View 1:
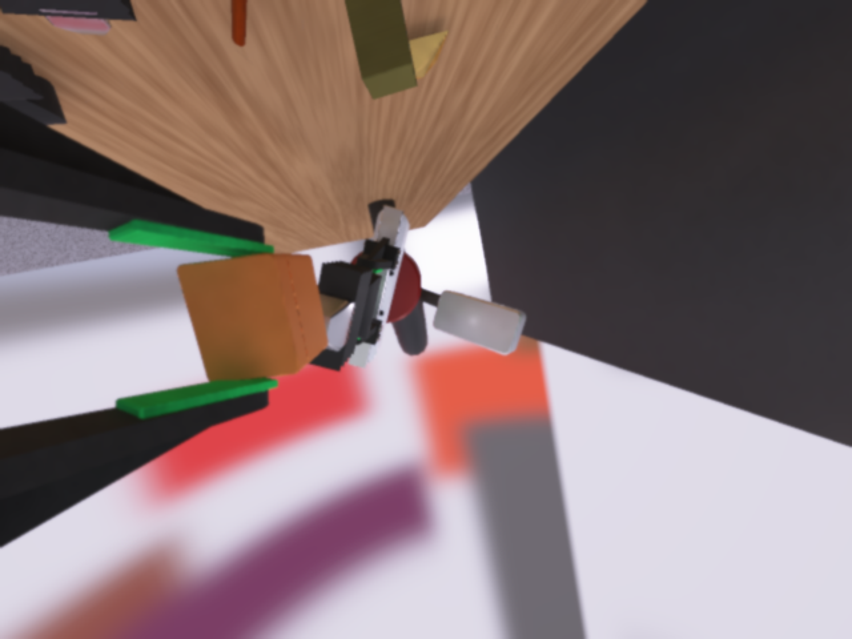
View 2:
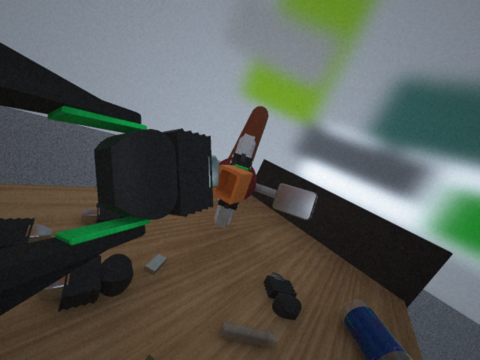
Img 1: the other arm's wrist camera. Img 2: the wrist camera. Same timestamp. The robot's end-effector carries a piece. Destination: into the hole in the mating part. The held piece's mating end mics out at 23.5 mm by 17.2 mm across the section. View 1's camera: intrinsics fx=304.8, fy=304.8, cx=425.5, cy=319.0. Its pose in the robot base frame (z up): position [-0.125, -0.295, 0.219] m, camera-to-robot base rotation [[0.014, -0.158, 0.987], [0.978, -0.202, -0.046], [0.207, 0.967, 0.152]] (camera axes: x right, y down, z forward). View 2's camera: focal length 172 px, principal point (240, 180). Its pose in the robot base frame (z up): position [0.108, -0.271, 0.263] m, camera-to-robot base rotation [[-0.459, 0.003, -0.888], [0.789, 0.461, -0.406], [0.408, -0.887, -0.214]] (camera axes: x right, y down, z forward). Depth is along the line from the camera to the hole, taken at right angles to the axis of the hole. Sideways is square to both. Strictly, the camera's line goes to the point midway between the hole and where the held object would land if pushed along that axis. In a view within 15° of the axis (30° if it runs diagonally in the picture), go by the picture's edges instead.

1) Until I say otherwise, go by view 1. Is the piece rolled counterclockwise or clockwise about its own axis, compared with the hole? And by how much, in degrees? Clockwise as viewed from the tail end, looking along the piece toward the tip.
22 deg counterclockwise

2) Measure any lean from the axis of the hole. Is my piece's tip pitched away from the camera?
Yes.

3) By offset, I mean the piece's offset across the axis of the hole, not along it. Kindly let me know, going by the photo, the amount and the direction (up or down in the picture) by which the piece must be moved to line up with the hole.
Up, 13 mm

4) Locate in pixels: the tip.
(317, 328)

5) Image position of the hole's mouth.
(283, 306)

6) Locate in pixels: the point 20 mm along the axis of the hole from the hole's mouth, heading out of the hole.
(307, 297)

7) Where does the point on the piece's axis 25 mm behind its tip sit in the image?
(337, 315)

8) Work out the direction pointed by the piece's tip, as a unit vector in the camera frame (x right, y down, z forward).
[-0.03, 0.22, -0.97]

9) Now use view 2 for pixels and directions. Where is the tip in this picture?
(215, 171)

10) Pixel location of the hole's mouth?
(225, 184)

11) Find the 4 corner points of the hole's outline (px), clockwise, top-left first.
(222, 168), (237, 175), (229, 200), (214, 192)

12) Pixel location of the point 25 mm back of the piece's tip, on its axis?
(193, 172)

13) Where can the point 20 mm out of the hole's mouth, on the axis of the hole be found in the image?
(212, 186)

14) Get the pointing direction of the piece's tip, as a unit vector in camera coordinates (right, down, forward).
[0.46, -0.07, 0.89]

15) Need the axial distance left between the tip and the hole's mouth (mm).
23

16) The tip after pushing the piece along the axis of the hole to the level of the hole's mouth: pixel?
(230, 171)

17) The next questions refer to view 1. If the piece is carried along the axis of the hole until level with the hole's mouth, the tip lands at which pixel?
(294, 344)

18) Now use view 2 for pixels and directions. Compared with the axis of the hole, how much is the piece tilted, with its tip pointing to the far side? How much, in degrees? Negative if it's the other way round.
1

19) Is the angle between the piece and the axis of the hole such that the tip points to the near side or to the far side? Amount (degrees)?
1 deg to the far side

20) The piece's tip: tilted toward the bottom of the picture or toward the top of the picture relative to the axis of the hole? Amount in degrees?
2 deg up

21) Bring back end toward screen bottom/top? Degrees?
Toward screen top, 2°

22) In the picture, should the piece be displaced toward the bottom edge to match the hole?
Yes

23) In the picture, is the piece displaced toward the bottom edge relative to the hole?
No
